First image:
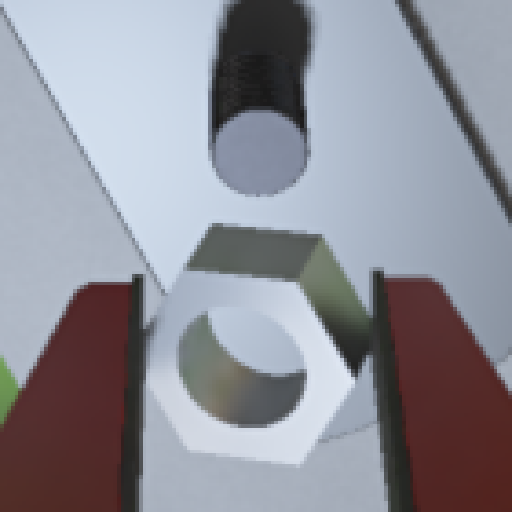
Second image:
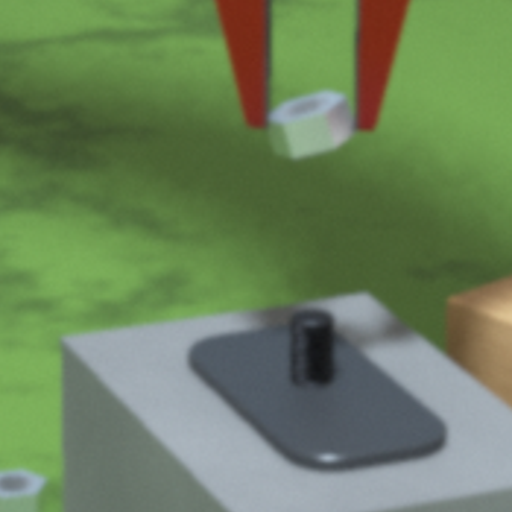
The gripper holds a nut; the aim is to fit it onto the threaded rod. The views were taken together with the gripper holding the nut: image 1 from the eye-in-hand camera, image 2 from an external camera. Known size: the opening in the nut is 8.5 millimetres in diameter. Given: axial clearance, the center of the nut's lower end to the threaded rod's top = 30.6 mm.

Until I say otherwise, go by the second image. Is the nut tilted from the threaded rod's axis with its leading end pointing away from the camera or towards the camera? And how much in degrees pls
1 deg towards
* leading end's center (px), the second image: (316, 143)
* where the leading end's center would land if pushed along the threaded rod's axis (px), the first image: (260, 117)
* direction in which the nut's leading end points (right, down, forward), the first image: [0.26, -0.26, 0.93]
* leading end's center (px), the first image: (270, 315)
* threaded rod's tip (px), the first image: (259, 153)
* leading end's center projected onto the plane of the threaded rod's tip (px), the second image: (314, 309)
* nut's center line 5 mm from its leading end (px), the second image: (308, 116)
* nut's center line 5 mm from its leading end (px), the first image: (249, 353)
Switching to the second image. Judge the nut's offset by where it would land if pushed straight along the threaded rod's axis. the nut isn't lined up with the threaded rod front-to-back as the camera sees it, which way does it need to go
forward, toward the camera
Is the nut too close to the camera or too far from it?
Too far
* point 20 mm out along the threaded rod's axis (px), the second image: (314, 207)
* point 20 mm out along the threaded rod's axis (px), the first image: (265, 278)
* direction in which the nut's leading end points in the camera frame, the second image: [0.26, 0.92, 0.29]
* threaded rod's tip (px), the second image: (312, 316)
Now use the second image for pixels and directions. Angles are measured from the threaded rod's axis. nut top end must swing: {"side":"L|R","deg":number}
{"side":"R","deg":17}
